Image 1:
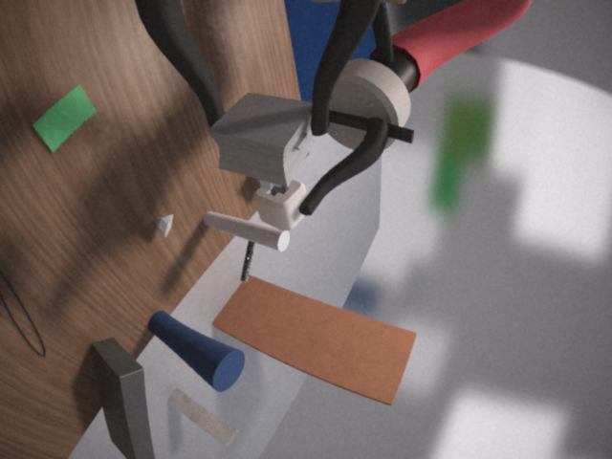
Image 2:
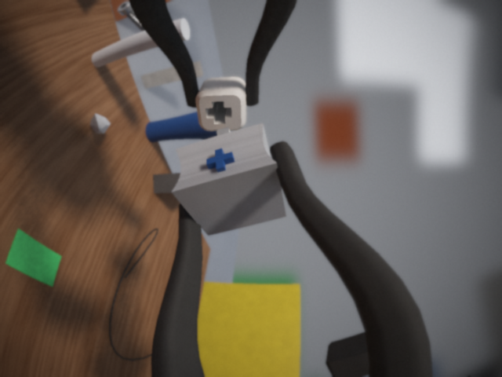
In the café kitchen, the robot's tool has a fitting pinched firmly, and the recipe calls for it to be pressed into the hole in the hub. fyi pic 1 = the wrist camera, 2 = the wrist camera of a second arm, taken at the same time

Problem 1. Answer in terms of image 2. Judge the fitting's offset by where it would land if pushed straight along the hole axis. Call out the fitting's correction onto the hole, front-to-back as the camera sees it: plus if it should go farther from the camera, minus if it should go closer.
-6 mm
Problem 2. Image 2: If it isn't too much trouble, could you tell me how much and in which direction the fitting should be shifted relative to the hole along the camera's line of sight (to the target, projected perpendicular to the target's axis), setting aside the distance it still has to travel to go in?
6 mm toward the camera
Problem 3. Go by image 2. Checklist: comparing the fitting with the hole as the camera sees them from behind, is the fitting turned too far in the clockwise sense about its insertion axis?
No
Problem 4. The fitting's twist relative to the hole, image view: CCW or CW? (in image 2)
CCW
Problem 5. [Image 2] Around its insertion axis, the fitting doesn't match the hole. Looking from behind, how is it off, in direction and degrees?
Counter-clockwise by 13°
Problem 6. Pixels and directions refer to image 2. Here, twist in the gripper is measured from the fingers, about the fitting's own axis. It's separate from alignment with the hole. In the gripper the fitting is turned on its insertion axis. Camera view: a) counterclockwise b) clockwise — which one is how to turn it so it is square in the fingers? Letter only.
a
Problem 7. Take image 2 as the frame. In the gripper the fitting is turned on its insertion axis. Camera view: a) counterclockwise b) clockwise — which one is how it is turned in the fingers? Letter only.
b
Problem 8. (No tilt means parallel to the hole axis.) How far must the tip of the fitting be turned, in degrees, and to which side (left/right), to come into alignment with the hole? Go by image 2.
10 degrees, right
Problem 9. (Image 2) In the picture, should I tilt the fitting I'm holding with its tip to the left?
No
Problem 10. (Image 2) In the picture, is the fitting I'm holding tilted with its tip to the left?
Yes
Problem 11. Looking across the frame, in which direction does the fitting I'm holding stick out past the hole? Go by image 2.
To the right.
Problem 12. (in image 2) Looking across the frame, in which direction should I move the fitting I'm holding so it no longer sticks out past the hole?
To the left.
